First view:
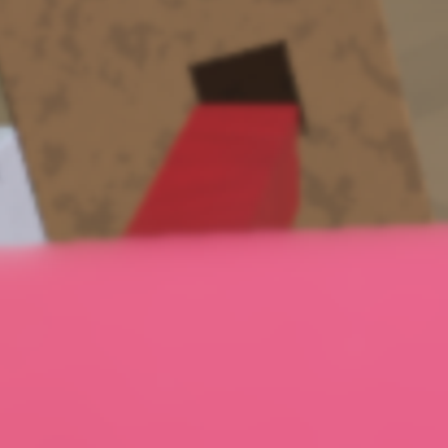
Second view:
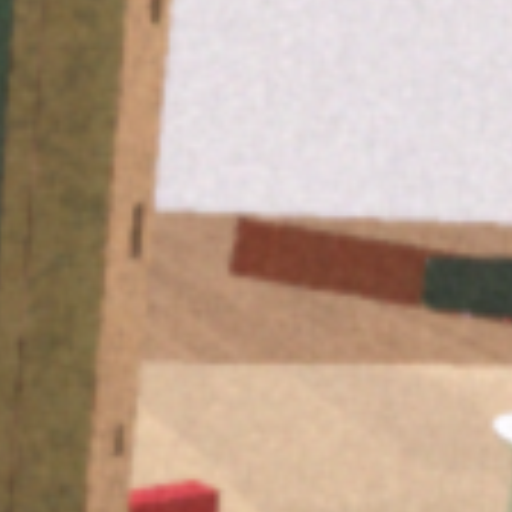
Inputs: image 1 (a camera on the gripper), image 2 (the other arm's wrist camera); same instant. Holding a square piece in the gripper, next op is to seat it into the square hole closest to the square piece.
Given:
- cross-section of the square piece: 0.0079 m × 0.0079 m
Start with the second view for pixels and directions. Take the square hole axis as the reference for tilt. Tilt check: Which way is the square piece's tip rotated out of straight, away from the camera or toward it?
The tip is rotated 13° away from the camera.

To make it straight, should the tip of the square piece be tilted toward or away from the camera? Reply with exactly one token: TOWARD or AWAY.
TOWARD

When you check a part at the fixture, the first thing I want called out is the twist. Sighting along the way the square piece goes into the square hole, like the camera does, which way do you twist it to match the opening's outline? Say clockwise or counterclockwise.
counterclockwise

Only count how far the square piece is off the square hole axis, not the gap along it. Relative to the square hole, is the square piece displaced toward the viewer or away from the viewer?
Toward the viewer

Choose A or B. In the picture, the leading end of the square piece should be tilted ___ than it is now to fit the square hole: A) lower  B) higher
A
